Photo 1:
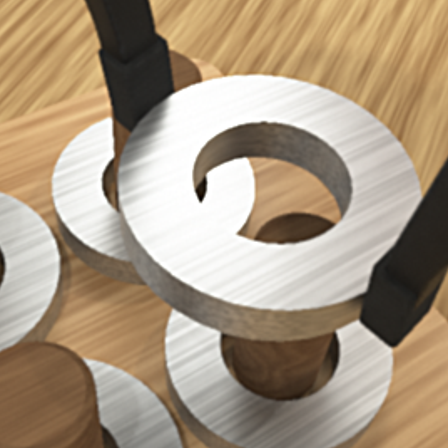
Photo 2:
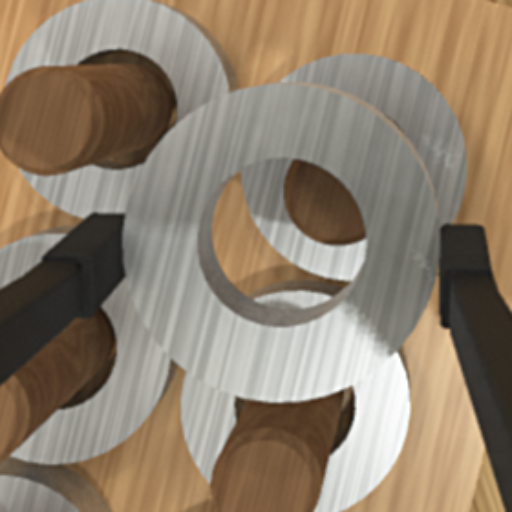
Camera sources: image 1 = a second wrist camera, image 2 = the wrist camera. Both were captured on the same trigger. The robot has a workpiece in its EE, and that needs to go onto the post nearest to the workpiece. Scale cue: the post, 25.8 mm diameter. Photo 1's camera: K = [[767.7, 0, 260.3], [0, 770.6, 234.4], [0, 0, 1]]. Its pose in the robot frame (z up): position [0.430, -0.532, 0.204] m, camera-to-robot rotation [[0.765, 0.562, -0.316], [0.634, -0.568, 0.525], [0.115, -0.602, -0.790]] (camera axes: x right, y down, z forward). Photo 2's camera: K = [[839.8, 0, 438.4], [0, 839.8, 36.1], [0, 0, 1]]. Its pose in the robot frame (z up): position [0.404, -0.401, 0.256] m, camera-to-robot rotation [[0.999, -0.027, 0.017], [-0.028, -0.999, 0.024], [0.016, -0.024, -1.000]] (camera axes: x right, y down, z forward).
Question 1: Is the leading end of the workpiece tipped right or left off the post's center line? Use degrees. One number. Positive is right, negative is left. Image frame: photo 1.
0
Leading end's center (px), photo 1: x=265, y=214
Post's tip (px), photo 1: x=306, y=249
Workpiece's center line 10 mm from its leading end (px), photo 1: x=271, y=185
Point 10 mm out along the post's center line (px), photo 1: x=313, y=223
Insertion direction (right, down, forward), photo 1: [-0.12, 0.60, 0.79]
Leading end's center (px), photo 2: x=291, y=230
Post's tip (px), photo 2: x=337, y=192
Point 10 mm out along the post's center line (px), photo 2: x=332, y=199
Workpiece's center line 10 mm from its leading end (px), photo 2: x=283, y=239
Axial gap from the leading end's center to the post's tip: 11 mm
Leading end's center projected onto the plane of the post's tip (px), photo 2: x=298, y=220
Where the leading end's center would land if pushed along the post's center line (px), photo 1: x=260, y=242

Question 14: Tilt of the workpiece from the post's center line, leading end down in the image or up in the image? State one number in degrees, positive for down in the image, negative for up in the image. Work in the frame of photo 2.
0
